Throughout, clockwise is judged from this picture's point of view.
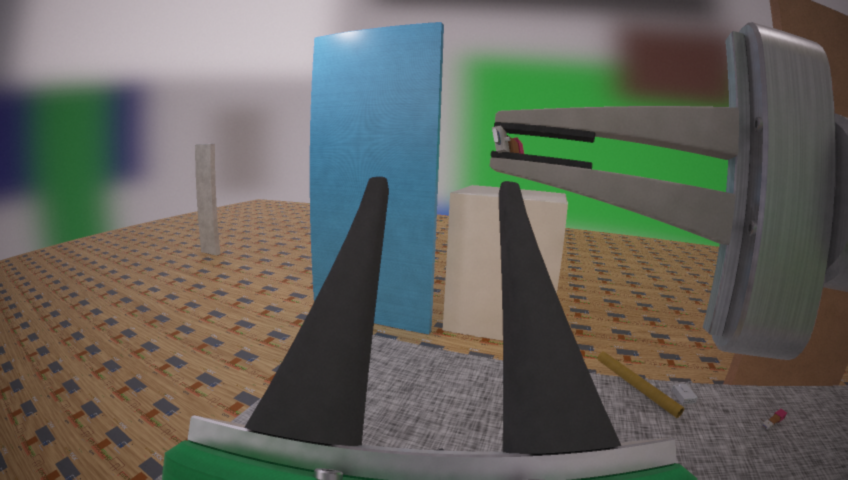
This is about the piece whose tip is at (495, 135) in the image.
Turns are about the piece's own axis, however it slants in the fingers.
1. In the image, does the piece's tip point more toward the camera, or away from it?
Toward
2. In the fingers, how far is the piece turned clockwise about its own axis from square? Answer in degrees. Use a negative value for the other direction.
-16
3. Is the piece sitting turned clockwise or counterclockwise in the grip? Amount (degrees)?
Counterclockwise, 16 degrees
